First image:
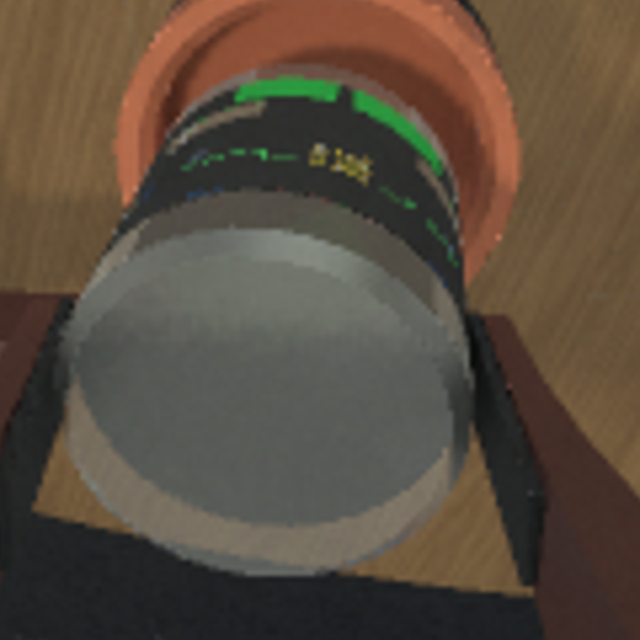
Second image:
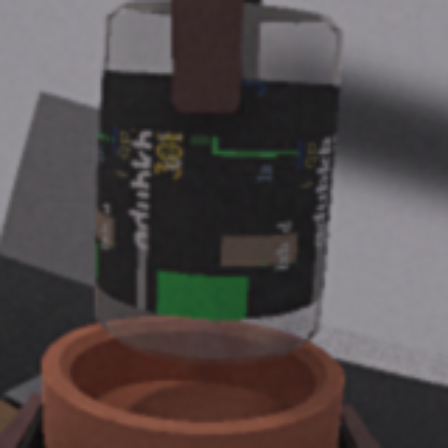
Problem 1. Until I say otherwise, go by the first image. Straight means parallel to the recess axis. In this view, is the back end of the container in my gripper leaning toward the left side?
Yes

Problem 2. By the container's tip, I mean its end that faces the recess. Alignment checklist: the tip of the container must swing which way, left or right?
left

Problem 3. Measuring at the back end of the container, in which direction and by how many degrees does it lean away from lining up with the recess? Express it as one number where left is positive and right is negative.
+2°

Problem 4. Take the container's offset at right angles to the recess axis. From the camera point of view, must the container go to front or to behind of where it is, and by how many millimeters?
To front, 2.5 mm

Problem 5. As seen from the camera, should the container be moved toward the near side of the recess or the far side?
near
